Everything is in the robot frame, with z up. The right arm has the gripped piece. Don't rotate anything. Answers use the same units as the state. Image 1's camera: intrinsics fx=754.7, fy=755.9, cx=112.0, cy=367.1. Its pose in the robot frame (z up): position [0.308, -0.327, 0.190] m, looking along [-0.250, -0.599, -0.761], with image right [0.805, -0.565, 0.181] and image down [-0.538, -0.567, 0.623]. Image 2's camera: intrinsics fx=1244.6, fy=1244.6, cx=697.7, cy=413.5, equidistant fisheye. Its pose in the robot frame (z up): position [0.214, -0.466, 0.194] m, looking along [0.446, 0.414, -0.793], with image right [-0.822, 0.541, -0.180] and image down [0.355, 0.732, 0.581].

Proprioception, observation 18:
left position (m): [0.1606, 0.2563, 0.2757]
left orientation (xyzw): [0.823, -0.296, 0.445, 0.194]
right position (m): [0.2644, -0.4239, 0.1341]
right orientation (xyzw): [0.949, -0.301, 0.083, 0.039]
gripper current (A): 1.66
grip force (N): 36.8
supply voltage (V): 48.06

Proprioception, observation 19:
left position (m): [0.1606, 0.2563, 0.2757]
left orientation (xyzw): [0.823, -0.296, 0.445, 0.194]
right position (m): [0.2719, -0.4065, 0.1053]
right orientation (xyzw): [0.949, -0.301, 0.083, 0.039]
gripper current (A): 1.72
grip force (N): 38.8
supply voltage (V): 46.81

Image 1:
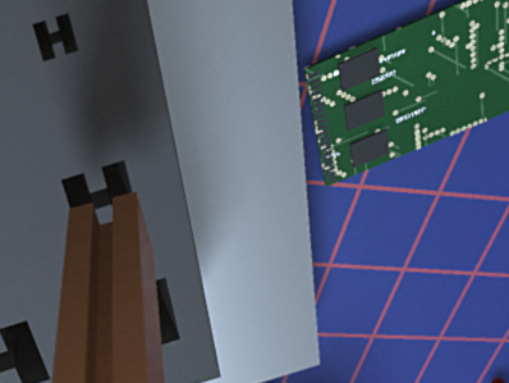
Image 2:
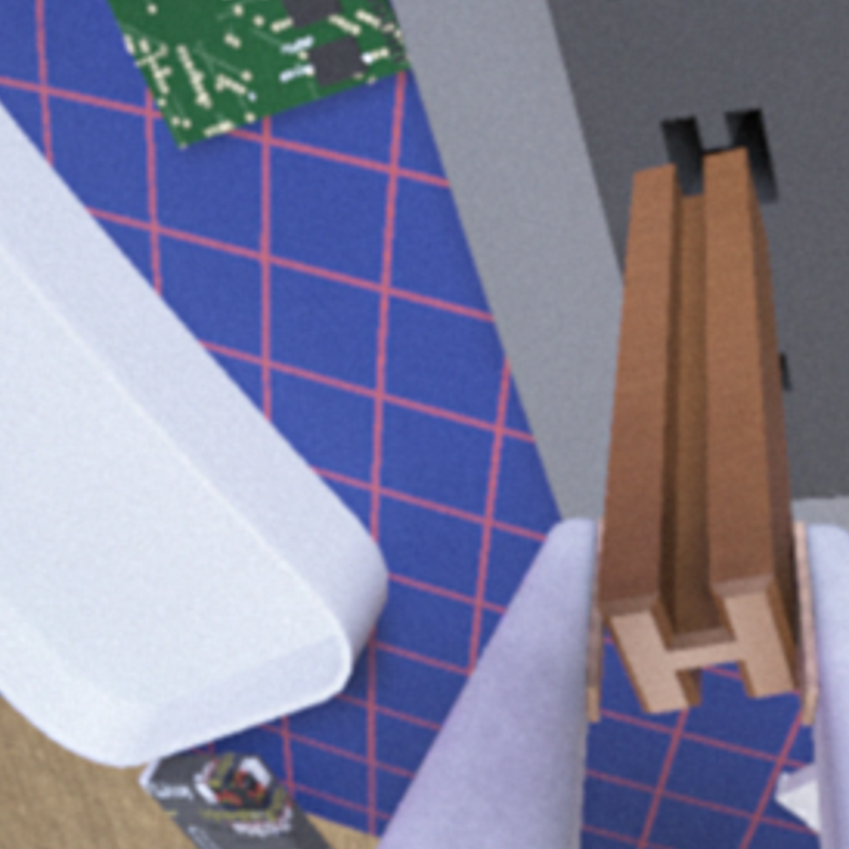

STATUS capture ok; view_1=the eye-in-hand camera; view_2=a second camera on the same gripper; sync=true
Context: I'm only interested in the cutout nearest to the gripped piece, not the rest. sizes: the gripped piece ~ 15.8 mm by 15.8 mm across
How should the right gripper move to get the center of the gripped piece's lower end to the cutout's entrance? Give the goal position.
[0.2719, -0.4065, 0.0900]
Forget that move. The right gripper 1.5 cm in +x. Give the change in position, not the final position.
[0.0150, 0.0000, 0.0000]
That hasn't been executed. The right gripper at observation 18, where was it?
[0.2644, -0.4239, 0.1341]
